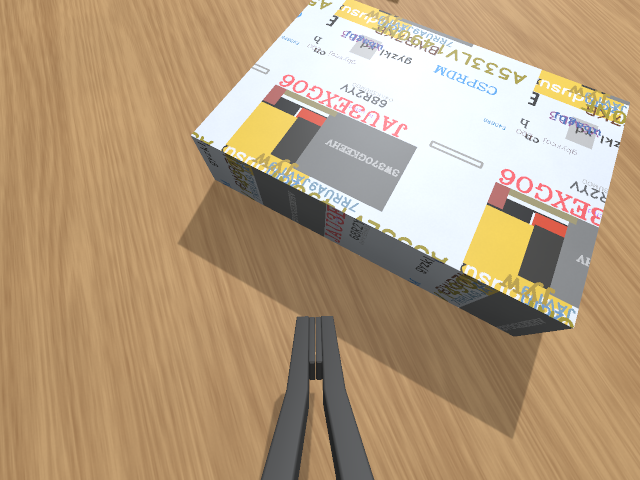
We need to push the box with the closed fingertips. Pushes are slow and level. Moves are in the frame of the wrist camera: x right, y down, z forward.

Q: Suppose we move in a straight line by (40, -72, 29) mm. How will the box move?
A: It slides along with almost no turn.

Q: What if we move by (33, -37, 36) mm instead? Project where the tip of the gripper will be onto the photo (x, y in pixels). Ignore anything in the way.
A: (381, 231)
